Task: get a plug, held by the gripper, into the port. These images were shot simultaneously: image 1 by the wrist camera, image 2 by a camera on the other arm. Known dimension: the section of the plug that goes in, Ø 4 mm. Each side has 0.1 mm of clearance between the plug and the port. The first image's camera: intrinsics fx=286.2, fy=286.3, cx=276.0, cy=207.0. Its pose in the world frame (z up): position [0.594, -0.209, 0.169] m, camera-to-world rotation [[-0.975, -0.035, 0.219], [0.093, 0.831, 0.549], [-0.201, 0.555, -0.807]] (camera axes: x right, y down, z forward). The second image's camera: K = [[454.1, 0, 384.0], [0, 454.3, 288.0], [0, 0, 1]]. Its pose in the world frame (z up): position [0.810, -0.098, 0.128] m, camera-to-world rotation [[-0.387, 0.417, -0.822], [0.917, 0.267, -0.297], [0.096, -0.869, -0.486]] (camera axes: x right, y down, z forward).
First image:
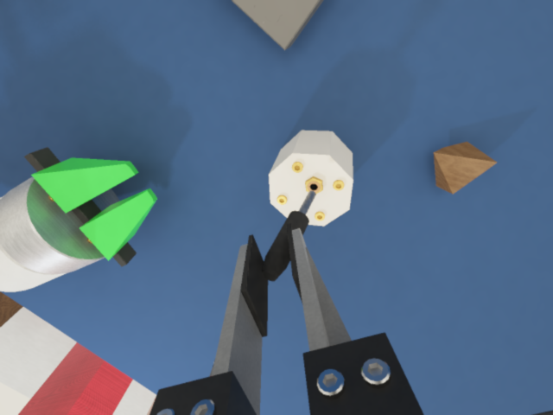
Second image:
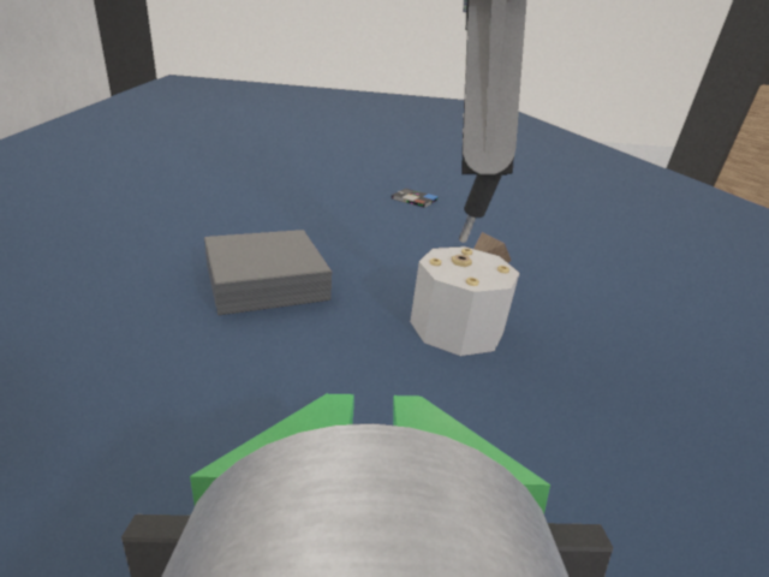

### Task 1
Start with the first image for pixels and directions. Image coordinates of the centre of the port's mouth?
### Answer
(313, 187)
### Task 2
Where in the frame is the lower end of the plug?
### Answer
(312, 192)
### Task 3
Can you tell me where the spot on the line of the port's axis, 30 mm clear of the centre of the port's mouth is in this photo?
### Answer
(307, 220)
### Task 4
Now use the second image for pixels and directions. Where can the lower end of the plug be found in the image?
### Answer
(462, 240)
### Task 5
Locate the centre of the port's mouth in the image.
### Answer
(462, 258)
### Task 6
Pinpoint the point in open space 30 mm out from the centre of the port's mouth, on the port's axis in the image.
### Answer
(473, 198)
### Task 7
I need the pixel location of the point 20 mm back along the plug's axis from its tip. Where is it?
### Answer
(475, 207)
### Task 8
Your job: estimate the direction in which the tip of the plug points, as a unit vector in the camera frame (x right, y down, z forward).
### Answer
[-0.18, 0.65, 0.73]
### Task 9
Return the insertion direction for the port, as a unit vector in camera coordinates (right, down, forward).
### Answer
[-0.10, 0.87, 0.49]
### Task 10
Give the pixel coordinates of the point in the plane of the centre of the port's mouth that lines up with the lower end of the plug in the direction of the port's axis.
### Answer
(458, 257)
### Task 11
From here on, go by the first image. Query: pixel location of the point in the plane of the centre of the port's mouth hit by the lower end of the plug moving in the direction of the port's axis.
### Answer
(314, 184)
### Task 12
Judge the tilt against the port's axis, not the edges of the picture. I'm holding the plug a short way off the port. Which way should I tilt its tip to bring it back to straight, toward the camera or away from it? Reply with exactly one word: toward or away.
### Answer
away
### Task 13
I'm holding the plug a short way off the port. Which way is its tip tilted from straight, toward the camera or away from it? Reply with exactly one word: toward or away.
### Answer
toward
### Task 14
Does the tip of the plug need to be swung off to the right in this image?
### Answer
No.
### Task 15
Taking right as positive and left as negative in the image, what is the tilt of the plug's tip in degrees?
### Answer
13°
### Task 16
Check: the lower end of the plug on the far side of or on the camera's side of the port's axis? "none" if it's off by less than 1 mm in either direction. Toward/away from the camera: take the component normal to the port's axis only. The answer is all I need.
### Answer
camera's side
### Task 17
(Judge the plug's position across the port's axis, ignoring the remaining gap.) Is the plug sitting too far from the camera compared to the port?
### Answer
No
